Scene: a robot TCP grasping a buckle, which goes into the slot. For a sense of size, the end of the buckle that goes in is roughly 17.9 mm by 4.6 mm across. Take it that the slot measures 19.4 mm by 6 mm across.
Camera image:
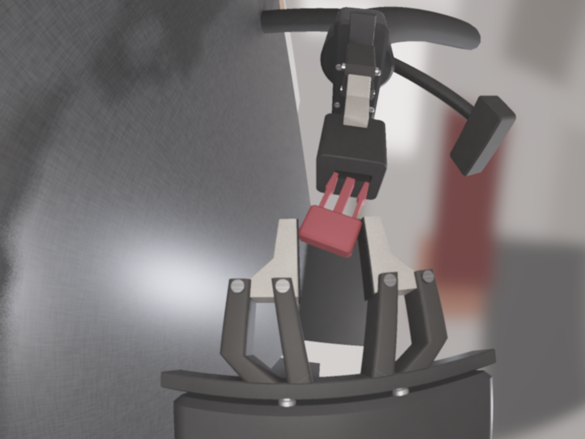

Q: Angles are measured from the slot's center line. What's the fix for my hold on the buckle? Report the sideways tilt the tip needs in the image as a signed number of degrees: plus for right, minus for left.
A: -13°
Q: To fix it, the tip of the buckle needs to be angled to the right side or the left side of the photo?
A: It needs to be angled to the left side.
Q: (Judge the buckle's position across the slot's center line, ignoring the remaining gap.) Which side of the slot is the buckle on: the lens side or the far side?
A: the lens side
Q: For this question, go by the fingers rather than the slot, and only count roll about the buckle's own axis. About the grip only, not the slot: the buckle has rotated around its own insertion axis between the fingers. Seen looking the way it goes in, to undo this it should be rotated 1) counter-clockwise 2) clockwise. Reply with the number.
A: 2
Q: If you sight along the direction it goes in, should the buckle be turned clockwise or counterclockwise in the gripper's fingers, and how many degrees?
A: Clockwise, 4 degrees
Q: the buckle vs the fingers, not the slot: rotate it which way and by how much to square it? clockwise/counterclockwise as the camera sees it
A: clockwise, 4°
